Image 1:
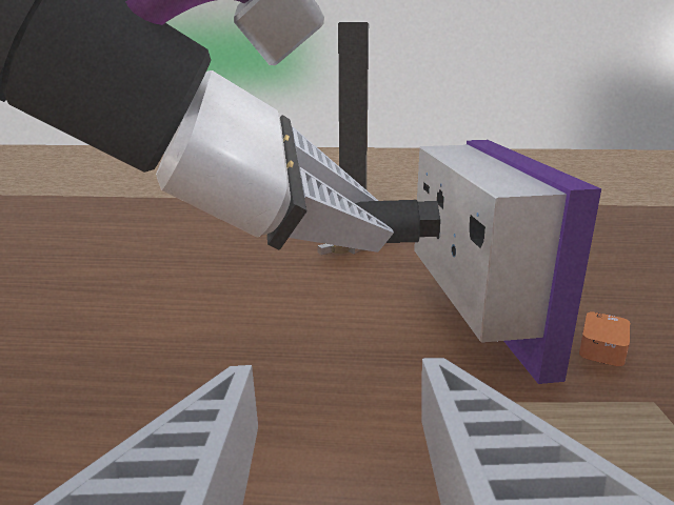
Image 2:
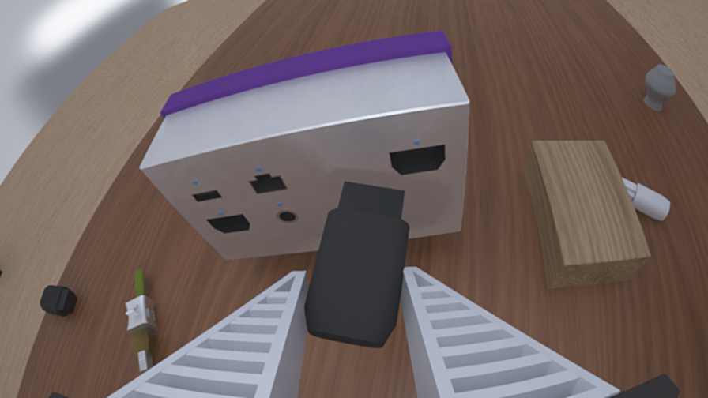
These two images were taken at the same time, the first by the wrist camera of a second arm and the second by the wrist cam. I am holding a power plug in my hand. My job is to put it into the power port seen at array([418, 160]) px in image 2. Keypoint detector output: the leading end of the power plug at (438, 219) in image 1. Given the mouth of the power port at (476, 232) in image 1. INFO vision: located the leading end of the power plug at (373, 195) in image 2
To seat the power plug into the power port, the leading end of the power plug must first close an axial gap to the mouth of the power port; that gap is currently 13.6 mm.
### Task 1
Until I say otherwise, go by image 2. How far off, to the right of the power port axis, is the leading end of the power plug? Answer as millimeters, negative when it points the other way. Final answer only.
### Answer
-16
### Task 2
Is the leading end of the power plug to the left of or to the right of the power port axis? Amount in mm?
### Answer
16 mm left
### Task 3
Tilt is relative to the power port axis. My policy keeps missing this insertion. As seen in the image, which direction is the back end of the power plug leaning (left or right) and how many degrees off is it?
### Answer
Left, 13 degrees
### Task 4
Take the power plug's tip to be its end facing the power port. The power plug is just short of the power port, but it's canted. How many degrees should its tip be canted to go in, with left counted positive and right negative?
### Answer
+13°
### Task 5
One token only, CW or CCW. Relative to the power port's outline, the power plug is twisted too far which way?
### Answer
CW
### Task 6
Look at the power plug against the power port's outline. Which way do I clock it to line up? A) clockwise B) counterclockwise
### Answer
B
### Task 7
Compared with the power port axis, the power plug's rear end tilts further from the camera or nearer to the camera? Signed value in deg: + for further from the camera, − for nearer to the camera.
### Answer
3
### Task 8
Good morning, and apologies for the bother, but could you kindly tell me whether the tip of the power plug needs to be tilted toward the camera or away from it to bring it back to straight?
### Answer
Away
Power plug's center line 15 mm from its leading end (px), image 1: (409, 220)
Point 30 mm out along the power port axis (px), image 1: (416, 235)
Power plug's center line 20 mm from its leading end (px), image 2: (362, 252)
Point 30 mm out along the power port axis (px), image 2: (433, 234)
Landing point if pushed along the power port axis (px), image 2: (371, 164)
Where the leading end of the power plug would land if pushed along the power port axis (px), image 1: (464, 218)
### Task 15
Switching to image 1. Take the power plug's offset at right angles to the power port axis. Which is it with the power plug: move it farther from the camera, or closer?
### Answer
Move it closer to the camera, 15 mm.
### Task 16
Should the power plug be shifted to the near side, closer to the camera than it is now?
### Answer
Yes
